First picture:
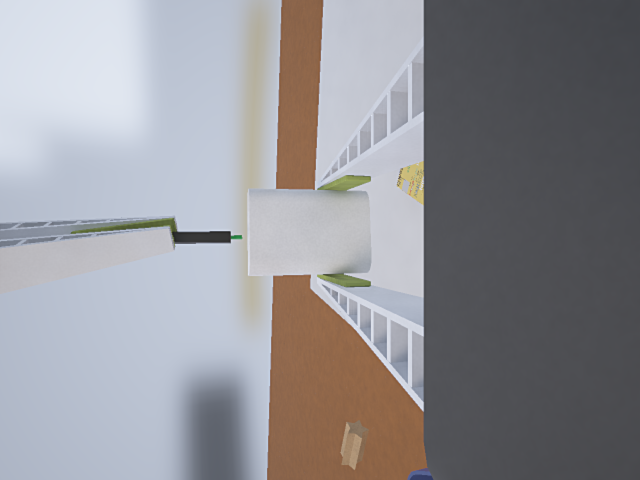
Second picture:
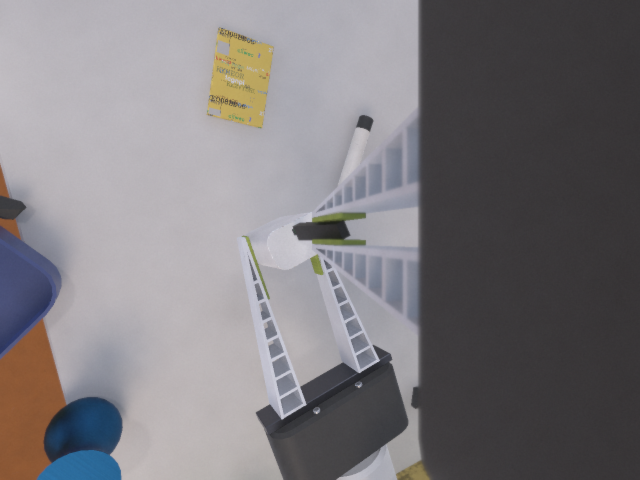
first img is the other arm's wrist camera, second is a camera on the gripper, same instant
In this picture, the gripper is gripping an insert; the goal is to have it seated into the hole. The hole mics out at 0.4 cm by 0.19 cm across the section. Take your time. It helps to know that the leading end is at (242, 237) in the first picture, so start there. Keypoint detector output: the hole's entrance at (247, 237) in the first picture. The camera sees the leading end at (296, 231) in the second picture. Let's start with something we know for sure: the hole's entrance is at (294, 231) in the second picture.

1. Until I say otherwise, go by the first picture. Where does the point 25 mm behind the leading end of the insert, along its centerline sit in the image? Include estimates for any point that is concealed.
(184, 237)

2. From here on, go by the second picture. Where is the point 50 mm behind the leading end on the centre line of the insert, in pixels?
(337, 230)

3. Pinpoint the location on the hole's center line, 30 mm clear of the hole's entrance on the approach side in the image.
(316, 231)

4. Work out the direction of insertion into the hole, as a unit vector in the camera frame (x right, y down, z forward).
[-0.42, 0.00, 0.91]

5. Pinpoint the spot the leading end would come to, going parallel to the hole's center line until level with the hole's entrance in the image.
(294, 231)

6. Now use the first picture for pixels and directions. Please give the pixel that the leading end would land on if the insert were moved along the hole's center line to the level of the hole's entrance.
(247, 237)

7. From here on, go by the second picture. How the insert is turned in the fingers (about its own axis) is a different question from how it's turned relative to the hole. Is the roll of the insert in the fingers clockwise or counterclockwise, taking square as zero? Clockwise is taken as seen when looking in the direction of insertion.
Counterclockwise

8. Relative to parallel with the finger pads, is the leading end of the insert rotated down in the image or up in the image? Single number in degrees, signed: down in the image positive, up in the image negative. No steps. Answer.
0

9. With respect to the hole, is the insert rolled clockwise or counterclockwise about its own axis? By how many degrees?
Hard to tell from this view: somewhere between 17° clockwise and 18° counterclockwise. A closer look or another angle would help.

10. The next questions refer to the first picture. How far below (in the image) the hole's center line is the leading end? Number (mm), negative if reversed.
0
